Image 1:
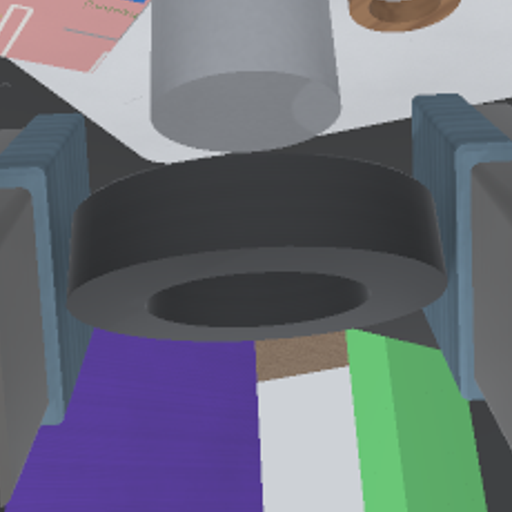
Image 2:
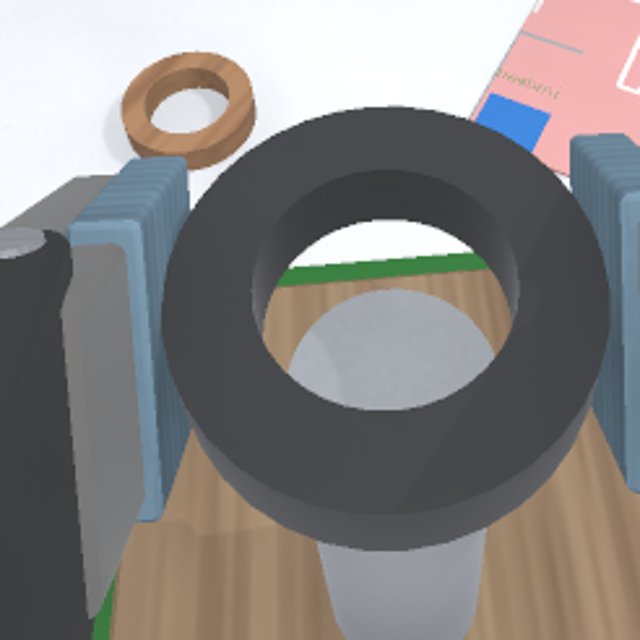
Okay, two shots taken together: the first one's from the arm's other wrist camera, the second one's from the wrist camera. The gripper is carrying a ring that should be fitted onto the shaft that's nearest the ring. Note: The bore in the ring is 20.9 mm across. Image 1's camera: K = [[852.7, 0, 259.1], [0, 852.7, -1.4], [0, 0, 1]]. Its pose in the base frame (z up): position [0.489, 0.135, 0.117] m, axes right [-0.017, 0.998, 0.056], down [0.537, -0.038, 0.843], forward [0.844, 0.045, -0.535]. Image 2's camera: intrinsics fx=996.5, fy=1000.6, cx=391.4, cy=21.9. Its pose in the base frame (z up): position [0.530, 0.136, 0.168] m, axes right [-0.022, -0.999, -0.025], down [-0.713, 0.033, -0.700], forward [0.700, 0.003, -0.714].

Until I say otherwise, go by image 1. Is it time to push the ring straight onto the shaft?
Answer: Yes. It's lined up and straight, so push it straight on.
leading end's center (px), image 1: [254, 220]
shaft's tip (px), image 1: [246, 115]
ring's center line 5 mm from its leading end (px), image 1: [256, 272]
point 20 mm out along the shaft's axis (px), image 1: [256, 315]
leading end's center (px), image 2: [387, 326]
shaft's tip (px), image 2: [393, 387]
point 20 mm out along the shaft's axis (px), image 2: [387, 273]
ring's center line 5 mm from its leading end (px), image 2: [386, 296]
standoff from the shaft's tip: 11 mm
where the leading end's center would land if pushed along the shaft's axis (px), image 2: [390, 385]
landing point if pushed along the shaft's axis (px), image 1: [248, 116]

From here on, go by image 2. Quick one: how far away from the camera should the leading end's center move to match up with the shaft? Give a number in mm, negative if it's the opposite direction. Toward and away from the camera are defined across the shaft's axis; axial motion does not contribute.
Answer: 0
